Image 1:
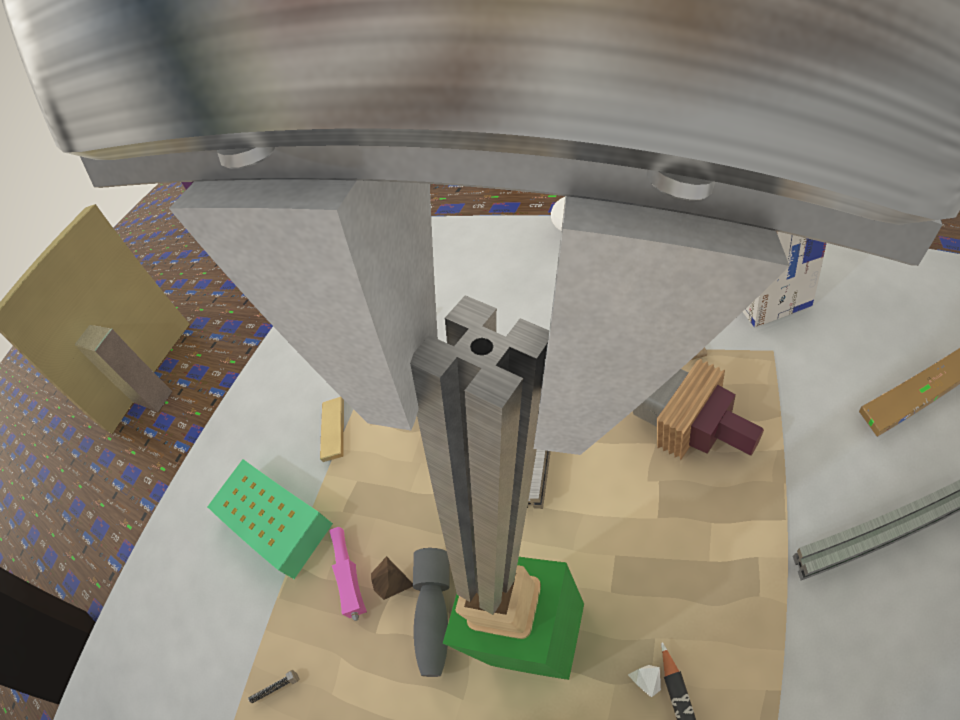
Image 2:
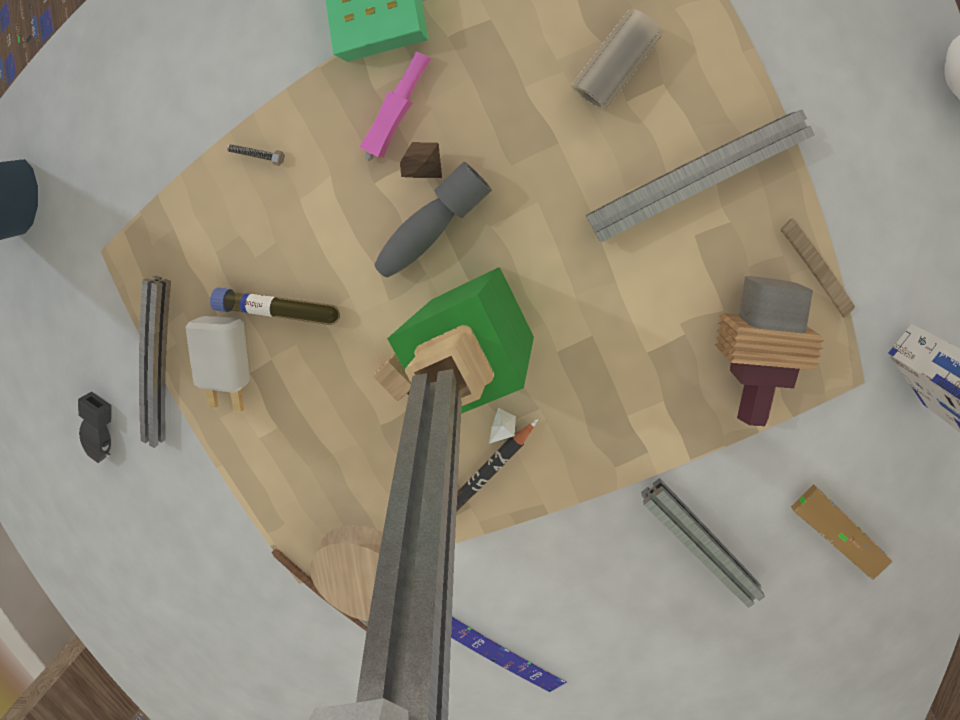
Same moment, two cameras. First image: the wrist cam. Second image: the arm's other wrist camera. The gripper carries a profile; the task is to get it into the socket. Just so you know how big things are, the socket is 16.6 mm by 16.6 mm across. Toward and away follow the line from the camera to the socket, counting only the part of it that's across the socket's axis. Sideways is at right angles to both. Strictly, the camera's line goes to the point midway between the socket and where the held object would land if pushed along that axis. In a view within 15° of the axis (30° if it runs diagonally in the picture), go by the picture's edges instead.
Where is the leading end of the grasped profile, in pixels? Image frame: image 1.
[485, 588]
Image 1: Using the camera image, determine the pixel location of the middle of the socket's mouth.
[490, 590]
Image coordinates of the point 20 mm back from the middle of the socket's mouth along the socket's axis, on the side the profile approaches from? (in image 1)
[475, 575]
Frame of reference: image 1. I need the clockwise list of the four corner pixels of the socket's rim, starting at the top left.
[474, 566], [516, 572], [506, 614], [463, 607]
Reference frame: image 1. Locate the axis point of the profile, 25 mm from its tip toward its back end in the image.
[485, 569]
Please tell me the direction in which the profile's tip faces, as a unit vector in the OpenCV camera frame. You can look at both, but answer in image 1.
[0.00, 0.63, 0.78]
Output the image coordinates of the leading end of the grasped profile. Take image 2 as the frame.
[437, 389]
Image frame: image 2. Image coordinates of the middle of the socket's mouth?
[442, 383]
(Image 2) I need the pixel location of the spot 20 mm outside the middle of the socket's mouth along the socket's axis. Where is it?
[429, 404]
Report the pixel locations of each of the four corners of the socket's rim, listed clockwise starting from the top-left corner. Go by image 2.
[413, 372], [451, 355], [471, 393], [434, 409]
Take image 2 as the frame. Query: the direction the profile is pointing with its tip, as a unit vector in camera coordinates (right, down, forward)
[-0.01, -0.53, 0.85]
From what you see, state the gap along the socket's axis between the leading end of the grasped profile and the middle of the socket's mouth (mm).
6 mm
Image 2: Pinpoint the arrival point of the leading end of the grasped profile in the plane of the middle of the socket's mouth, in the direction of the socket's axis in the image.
[440, 383]
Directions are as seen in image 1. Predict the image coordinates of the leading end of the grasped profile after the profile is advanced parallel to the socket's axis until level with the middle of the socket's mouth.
[489, 591]
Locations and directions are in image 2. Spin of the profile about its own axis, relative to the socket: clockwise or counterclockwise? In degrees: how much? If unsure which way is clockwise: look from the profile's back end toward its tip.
clockwise, 17°
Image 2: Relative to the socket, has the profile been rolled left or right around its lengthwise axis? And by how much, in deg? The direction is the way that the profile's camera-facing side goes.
right, 17°
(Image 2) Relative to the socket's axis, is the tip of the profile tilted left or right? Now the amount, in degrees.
left, 14°
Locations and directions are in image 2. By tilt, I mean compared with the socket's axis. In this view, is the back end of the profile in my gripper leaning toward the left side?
No
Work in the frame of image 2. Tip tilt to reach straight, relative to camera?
7° away from the camera.
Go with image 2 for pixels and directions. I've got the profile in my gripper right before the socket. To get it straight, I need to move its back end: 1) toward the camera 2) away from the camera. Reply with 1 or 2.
1
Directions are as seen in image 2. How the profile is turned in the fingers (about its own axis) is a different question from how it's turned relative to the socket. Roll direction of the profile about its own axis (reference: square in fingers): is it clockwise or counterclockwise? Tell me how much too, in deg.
clockwise, 21°
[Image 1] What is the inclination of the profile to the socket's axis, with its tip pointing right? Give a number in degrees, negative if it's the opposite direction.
-15
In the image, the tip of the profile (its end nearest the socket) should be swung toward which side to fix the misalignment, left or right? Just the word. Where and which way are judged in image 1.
right
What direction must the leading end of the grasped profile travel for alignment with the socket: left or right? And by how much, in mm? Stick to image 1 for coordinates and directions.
0 mm
